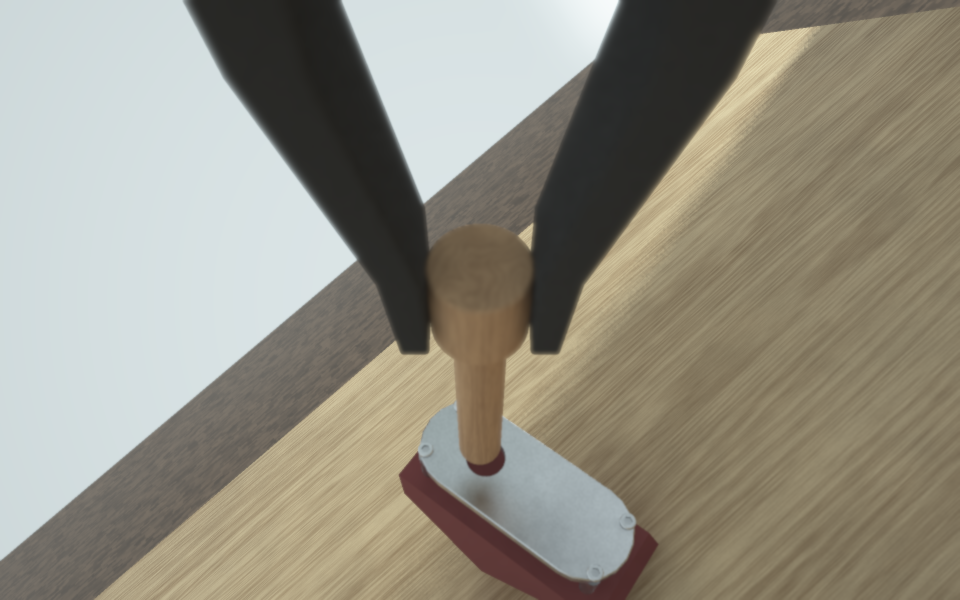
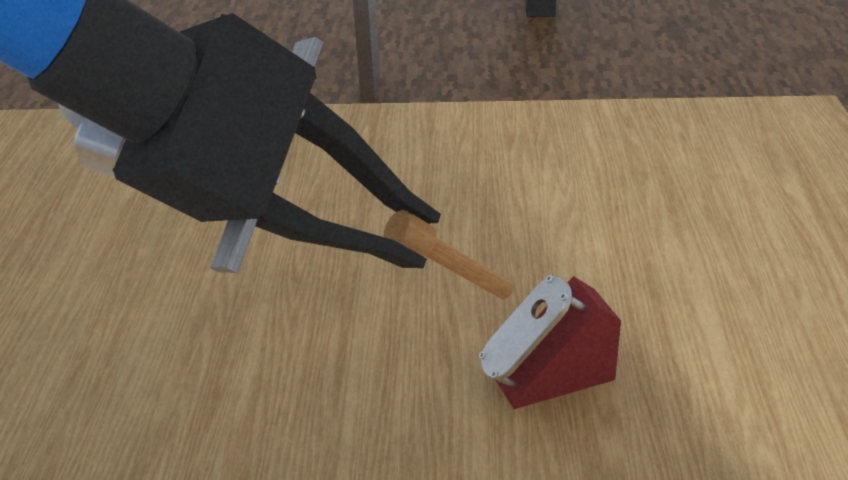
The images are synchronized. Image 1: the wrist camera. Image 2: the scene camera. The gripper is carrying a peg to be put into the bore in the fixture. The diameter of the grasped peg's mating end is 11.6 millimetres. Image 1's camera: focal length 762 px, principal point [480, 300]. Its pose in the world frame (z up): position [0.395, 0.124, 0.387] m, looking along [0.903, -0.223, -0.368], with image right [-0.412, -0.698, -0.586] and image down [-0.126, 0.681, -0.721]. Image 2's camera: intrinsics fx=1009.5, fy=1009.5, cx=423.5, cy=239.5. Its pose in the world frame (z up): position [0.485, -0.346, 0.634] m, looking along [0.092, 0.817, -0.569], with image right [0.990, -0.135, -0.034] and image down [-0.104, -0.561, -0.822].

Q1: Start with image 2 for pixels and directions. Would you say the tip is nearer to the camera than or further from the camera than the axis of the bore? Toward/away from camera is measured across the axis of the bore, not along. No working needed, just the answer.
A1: Further
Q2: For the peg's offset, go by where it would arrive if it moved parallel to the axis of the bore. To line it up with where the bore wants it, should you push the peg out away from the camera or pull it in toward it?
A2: Pull in
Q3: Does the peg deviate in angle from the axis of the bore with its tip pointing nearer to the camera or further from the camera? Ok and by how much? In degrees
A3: 1.1 deg further
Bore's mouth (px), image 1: [485, 457]
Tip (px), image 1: [480, 444]
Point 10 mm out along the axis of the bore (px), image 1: [485, 446]
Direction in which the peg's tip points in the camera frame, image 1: [0.00, 0.53, 0.85]
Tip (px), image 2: [505, 289]
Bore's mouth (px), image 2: [539, 308]
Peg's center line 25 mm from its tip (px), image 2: [476, 273]
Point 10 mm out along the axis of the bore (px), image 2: [528, 302]
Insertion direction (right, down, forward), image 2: [0.71, 0.40, 0.58]
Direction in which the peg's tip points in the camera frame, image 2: [0.69, 0.40, 0.60]
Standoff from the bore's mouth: 25.1 mm
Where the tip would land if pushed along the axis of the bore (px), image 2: [533, 306]
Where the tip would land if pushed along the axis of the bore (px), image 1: [480, 472]
